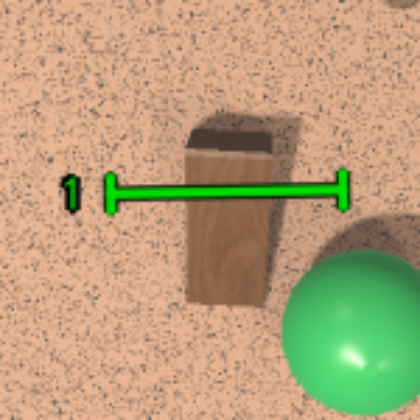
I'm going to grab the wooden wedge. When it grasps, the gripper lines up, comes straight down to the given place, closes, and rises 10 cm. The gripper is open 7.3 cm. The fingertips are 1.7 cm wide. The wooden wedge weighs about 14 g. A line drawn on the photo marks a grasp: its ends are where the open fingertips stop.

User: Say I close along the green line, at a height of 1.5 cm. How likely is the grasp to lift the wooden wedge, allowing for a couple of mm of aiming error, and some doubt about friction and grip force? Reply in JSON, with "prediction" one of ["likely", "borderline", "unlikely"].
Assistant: {"prediction": "likely"}
